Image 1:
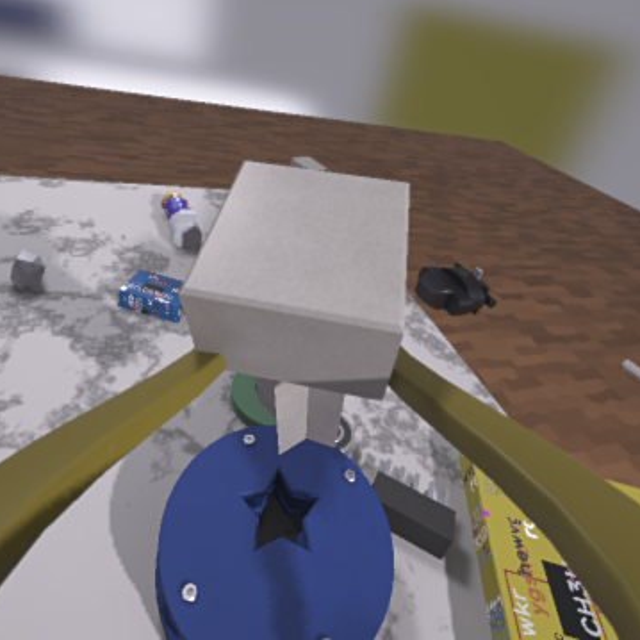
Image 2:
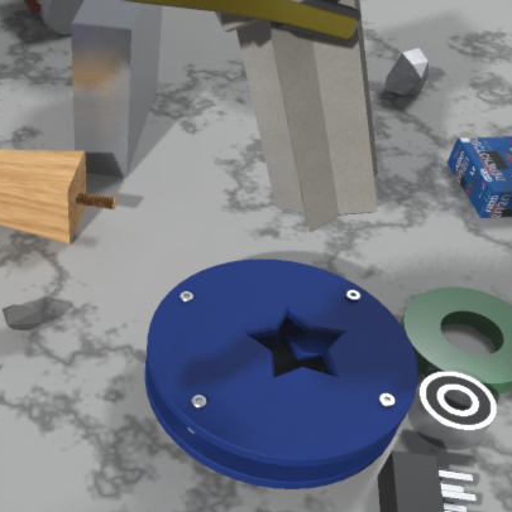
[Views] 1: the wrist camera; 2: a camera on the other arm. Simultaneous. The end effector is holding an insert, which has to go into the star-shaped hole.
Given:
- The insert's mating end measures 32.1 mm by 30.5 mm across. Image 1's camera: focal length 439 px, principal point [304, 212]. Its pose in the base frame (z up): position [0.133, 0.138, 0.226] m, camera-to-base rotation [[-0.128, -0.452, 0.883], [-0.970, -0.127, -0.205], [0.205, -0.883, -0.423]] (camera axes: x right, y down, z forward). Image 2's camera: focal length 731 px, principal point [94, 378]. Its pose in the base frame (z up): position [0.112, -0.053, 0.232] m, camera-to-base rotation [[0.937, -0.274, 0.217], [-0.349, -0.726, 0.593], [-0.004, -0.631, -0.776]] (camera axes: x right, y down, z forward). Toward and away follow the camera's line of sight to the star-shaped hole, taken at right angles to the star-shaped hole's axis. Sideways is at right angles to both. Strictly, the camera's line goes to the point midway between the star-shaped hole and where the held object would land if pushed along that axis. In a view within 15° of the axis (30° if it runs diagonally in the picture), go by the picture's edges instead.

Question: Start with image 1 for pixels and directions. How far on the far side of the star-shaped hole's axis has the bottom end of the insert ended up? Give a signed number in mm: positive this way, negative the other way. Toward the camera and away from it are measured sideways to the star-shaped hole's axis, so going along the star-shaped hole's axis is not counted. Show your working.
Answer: Image 1: tip at [302, 413], star-shaped hole at [281, 509]
Image 2: tip at [331, 201], star-shaped hole at [297, 343]
Let g be the gap along the axis, d the offset away from image 1's camera, and s the offset to the right in image 1
s ≈ -2.9 mm
In image 1 it looks 30.6 mm out along the axis: 0.52 g + 0.85 d + 0.01 s = 30.6
In image 2 it looks -3.3 mm across the axis (right is positive): 0.93 d + 0.36 s = -3.3
Solving: g = 62.9 mm, d = -2.4 mm
Answer: -2.4
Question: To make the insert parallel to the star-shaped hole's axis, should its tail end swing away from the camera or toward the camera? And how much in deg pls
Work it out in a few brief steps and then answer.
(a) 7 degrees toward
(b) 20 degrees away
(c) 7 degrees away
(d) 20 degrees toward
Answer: Tip at [302, 413]
50 mm back along its center line: [305, 344]
If it were straight, that would be at [333, 307]
The difference has a component of 35.2 px toward the camera
At about 2.05 px/mm, that's 35.2 / 2.05 = 17.2 mm
Its tail end leans asin(17.2 / 50) = 20° that way, so its tip points away from the camera
Answer: b
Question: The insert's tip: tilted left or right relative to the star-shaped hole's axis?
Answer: right
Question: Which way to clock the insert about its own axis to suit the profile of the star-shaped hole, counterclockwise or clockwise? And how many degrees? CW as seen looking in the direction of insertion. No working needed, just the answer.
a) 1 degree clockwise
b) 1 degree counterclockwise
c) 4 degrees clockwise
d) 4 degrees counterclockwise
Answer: c
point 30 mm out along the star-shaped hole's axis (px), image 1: [294, 466]
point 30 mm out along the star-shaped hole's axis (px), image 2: [316, 285]
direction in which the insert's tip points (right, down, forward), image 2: [0.35, 0.67, 0.66]
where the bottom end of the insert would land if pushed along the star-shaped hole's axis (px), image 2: [290, 338]
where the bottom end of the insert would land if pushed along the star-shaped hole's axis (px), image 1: [273, 512]
